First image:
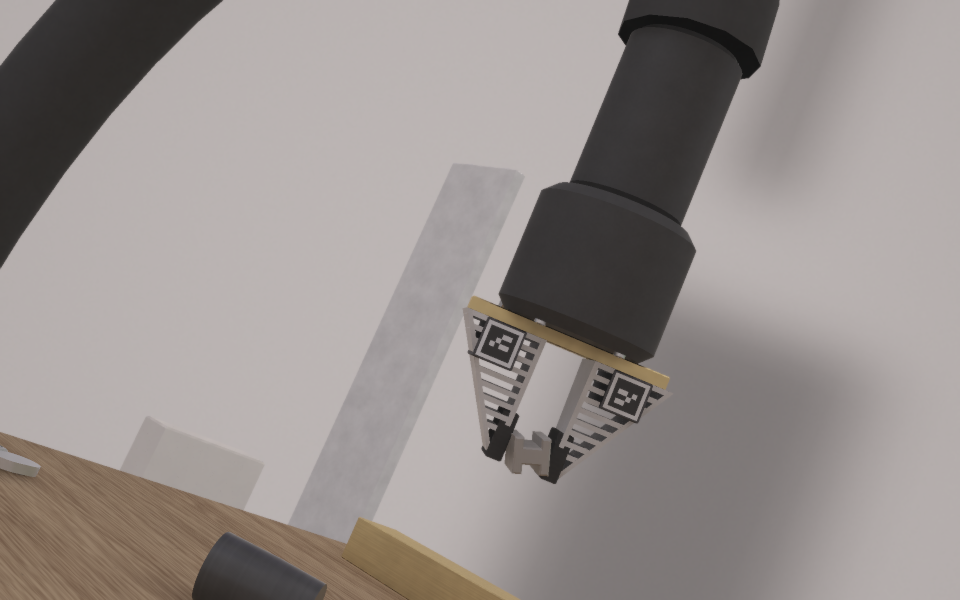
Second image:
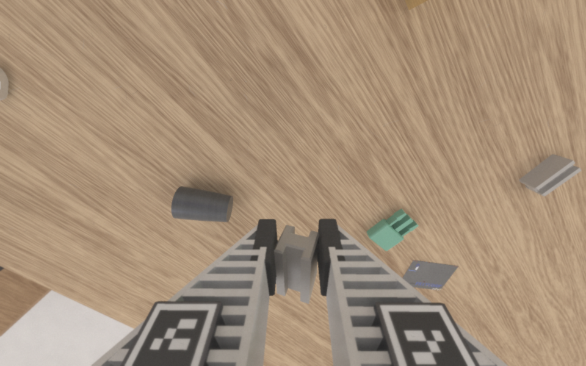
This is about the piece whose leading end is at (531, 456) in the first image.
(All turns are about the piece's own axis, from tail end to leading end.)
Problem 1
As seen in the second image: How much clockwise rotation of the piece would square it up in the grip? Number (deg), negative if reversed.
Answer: -18
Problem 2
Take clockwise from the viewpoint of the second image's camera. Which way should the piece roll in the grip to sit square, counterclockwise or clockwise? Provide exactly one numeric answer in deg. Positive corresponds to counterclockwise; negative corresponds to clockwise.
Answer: 18
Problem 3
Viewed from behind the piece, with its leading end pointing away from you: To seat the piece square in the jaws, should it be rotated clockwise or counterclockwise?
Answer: counterclockwise
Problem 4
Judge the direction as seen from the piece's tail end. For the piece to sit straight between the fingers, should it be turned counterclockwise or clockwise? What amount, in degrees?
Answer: 18° counterclockwise
